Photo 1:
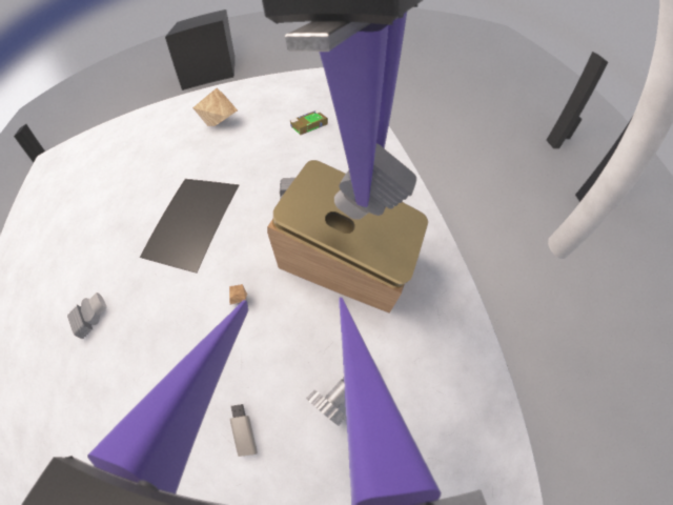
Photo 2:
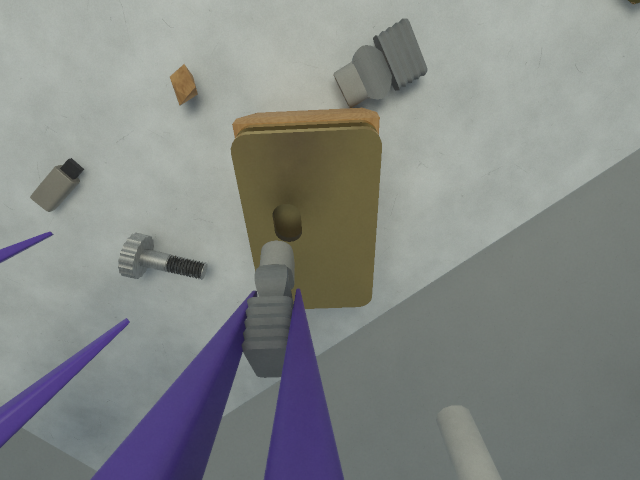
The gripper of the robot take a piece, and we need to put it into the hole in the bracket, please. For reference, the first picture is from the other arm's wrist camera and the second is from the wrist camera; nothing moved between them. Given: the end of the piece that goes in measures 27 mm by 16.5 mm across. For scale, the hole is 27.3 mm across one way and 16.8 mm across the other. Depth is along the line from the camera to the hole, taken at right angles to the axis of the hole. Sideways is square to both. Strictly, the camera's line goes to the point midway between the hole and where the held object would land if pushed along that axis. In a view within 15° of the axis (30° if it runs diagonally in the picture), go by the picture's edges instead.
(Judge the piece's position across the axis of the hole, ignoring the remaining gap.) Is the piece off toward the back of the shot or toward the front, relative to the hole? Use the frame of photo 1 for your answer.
Toward the front
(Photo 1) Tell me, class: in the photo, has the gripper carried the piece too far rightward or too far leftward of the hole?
It has carried it too far rightward.
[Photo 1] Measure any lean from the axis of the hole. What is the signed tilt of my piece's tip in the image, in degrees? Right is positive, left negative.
-15°
